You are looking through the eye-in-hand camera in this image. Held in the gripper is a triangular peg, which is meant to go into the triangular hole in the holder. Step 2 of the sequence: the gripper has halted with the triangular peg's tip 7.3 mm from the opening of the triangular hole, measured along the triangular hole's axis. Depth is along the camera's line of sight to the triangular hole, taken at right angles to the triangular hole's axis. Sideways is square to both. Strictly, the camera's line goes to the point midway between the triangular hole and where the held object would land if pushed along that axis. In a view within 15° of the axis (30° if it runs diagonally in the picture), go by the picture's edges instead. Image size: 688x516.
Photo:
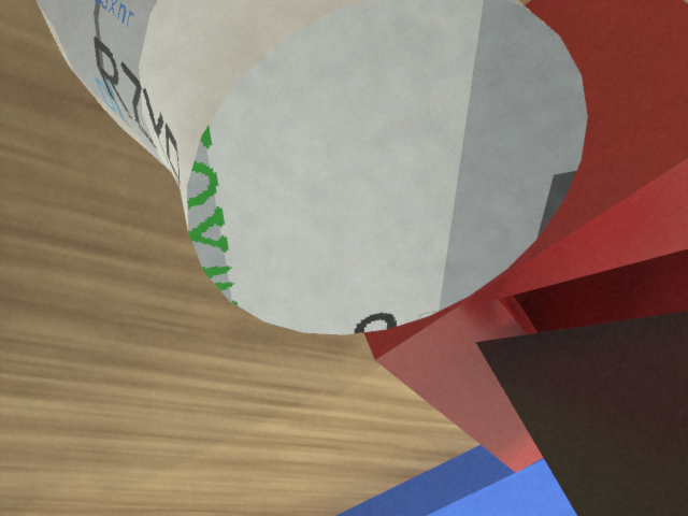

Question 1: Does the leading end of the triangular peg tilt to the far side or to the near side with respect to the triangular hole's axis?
far side
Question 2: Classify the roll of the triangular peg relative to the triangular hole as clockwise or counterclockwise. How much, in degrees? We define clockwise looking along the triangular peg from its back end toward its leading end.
3 degrees clockwise
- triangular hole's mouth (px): (626, 324)
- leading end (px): (618, 392)
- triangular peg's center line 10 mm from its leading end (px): (666, 449)
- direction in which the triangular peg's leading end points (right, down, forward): [-0.14, -0.43, 0.89]
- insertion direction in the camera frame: [-0.27, -0.66, 0.69]
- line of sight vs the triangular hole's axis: 62 degrees
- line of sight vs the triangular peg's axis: 47 degrees
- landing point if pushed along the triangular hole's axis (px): (586, 346)
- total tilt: 19 degrees
